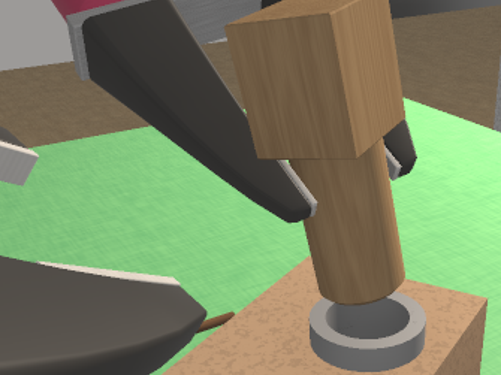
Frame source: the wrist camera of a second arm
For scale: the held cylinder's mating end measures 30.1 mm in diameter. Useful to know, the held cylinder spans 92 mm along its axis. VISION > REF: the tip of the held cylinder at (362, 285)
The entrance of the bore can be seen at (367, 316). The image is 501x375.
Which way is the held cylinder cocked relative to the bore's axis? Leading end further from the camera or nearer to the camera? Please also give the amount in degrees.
0°
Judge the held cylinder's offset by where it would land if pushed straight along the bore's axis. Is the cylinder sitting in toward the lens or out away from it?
in
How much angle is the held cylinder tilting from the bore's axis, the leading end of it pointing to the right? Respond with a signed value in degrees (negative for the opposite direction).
+10
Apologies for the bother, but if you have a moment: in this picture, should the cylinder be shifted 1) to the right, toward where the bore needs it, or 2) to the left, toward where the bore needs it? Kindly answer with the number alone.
1
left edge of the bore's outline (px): (325, 315)
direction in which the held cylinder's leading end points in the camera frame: [0.18, 0.84, 0.50]
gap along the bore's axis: 14.7 mm
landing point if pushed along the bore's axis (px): (362, 321)
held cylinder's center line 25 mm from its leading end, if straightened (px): (363, 219)
